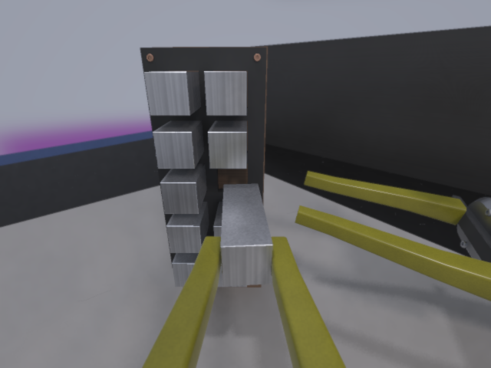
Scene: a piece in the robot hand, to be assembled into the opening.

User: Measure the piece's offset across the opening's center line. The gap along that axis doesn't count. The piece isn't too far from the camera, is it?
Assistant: Yes, it is.

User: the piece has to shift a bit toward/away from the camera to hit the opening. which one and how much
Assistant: toward, 3 mm

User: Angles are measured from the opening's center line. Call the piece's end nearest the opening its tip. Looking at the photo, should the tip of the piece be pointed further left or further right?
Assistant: It should be pointed further right.

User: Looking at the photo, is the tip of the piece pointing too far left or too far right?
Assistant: It's pointing too far left.

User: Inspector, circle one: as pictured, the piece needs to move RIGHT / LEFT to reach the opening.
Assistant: Left

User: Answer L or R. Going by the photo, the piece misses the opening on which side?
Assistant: R

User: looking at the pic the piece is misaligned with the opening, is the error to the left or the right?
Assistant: to the right
